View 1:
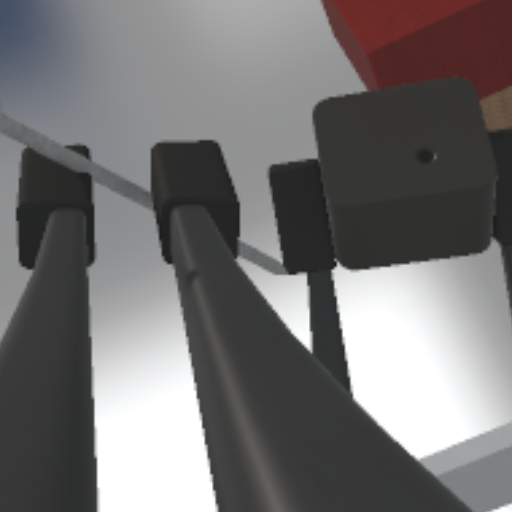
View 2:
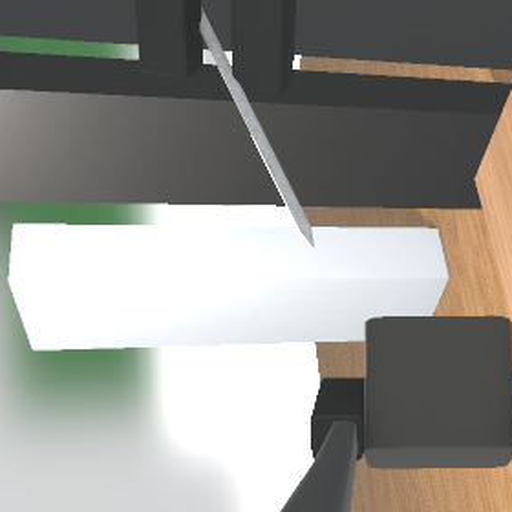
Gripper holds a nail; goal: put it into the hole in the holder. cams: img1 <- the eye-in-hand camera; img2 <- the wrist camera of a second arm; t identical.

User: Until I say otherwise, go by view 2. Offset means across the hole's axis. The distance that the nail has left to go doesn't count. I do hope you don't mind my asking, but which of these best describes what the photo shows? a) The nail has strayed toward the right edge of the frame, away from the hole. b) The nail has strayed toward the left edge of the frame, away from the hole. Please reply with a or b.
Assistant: b
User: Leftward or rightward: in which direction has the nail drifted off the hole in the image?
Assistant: Leftward
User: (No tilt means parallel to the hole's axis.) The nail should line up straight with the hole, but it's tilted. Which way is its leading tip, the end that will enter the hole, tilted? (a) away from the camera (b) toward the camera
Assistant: a
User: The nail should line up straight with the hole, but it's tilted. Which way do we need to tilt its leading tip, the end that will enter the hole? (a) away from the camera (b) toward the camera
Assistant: b
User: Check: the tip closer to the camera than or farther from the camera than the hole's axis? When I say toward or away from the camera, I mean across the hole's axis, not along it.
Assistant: Closer
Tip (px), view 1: (287, 273)
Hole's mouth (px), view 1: (425, 155)
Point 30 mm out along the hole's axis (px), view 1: (423, 52)
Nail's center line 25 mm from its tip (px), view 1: (196, 225)
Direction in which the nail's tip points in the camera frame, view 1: [0.65, 0.36, 0.67]
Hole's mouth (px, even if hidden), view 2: (454, 329)
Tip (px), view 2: (313, 246)
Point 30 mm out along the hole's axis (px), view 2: (450, 192)
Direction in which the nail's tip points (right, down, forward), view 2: [0.44, 0.88, -0.20]
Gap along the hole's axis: 7.6 mm
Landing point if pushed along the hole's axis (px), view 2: (312, 287)
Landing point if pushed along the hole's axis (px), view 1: (292, 293)
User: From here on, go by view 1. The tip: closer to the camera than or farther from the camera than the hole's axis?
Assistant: Closer
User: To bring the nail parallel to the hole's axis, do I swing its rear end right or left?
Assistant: Right
